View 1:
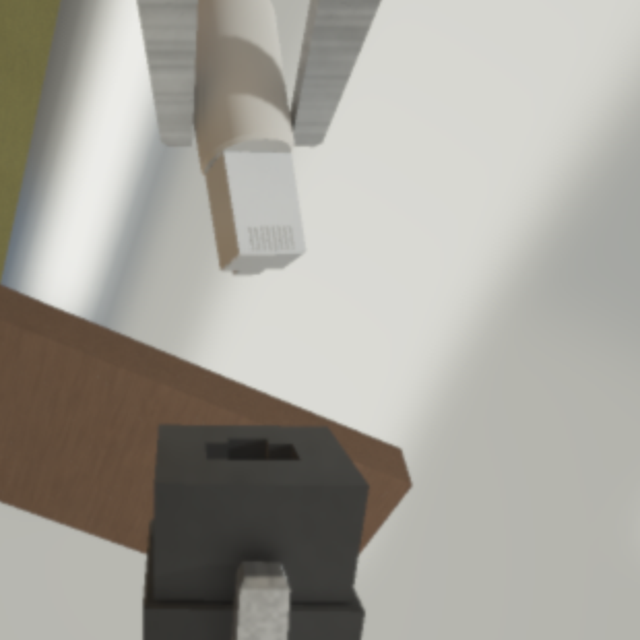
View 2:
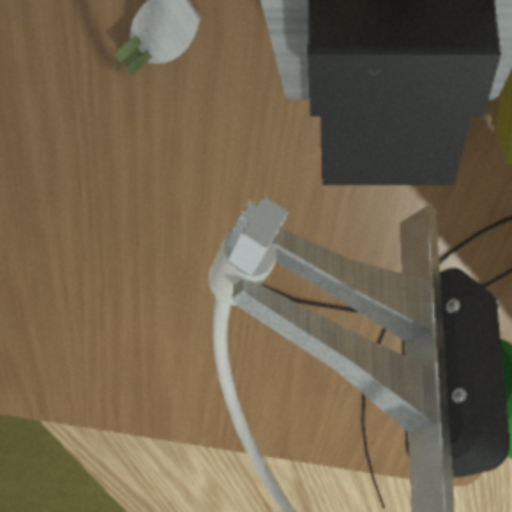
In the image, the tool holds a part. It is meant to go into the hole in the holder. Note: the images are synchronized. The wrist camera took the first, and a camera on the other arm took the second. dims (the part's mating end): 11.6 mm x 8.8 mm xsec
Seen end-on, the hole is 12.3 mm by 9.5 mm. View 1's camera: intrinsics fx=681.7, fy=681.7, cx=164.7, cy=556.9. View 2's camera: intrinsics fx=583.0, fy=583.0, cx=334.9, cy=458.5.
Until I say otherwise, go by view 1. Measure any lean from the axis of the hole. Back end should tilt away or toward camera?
toward
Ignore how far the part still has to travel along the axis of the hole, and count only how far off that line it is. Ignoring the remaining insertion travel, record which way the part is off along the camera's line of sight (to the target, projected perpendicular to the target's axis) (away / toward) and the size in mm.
Away, 26.1 mm
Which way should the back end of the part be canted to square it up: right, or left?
It should be canted right.
